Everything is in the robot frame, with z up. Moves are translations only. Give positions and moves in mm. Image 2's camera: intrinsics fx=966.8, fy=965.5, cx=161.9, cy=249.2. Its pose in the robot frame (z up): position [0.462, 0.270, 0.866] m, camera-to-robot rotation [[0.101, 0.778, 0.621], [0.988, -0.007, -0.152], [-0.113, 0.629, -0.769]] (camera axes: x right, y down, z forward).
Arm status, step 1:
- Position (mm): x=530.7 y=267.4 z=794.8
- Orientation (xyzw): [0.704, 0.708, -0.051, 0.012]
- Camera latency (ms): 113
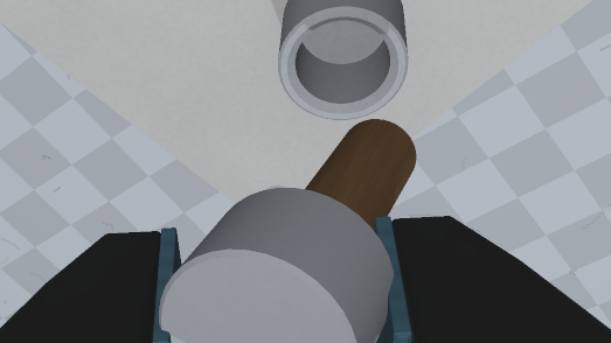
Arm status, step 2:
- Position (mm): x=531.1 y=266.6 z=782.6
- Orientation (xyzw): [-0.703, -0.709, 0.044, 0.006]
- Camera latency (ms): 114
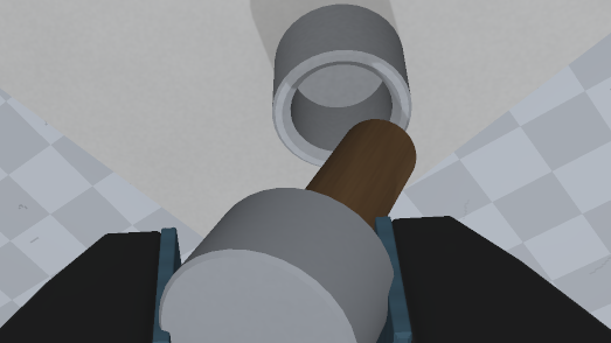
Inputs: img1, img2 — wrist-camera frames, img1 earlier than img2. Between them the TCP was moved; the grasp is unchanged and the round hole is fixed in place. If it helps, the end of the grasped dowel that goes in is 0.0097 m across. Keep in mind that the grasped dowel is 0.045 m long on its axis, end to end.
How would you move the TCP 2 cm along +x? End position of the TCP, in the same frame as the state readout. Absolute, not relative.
x=551.1 y=266.6 z=782.6

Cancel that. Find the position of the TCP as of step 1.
x=530.7 y=267.4 z=794.8

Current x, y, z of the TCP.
x=531.1 y=266.6 z=782.6
